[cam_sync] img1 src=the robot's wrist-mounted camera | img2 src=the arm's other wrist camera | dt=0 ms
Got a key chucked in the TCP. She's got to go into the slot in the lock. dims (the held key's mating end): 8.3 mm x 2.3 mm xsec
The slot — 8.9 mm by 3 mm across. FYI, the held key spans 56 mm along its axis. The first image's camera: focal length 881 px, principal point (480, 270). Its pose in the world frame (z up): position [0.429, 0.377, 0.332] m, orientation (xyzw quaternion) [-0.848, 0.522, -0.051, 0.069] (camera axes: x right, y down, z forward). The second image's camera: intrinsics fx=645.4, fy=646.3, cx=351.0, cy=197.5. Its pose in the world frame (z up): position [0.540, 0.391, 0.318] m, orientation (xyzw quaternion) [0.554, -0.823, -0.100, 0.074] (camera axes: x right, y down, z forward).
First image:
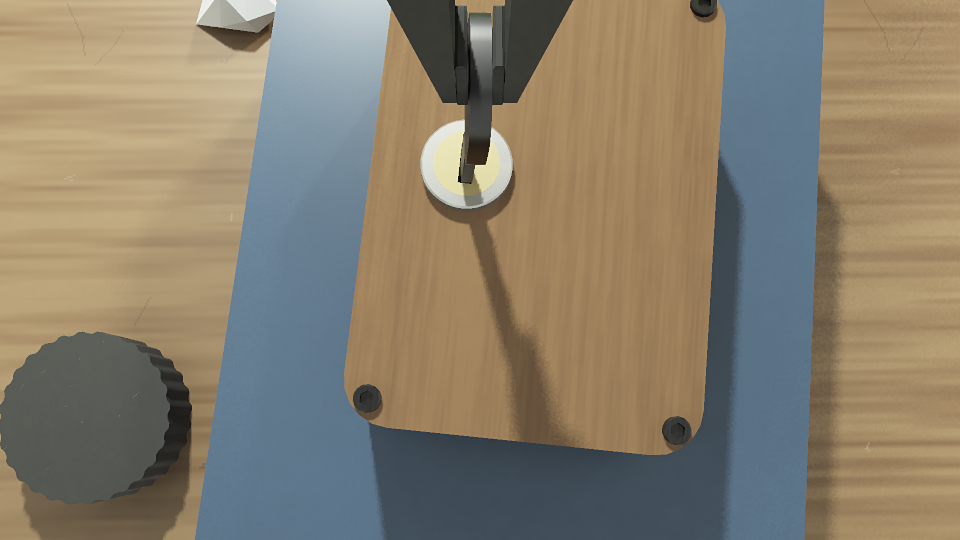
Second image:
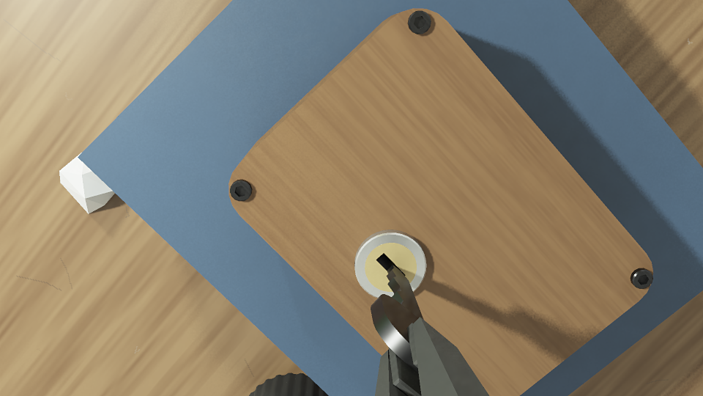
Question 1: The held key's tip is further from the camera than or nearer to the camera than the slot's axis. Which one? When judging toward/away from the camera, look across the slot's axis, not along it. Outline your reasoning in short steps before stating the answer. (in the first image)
The first image: tip at (466, 167), slot at (466, 163)
The second image: tip at (393, 270), slot at (390, 267)
Let g be the gap along the axis, d the offset away from the first image's camera, and s the offset to the right in the first image
s ≈ -0.1 mm
In the first image it looks -0.9 mm out along the axis: 0.29 g + 0.96 d = -0.9
In the second image it looks 0.9 mm out along the axis: 0.36 g - 0.74 d - 0.57 s = 0.9
Solving: g = 0.3 mm, d = -1.0 mm
=> nearer

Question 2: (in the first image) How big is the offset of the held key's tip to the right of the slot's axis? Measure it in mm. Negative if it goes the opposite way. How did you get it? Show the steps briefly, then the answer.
Tip at (466, 167), slot at (466, 163)
Gap along the axis ≈ 0.2 mm
Pushed straight in, it lands at (466, 167)
Its miss has a component of 0.6 px to the left
Scale that way ≈ 4.69 px/mm
Offset = 0.6 / 4.69 = 0.1 mm
=> -0.1

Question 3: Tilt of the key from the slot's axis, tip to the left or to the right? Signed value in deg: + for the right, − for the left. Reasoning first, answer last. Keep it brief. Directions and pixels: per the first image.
Tip at (466, 167)
50 mm back along its center line: (479, 79)
If it were straight, that would be at (465, 76)
The difference has a component of 13.4 px to the right
At about 6.37 px/mm, that's 13.4 / 6.37 = 2.1 mm
Its back end leans asin(2.1 / 50) = 2° that way, so its tip points to the left
=> -2

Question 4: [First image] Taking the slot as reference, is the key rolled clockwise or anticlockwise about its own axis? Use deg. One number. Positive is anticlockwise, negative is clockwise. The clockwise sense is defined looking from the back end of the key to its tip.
6
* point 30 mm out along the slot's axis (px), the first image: (466, 114)
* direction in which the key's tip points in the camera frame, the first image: [-0.06, 0.16, 0.99]
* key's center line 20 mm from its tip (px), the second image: (402, 297)
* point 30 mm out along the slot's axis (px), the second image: (400, 313)
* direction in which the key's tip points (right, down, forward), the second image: [-0.05, -0.22, 0.97]
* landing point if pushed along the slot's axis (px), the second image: (393, 270)

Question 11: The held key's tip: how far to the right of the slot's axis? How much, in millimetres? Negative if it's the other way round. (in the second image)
0.5
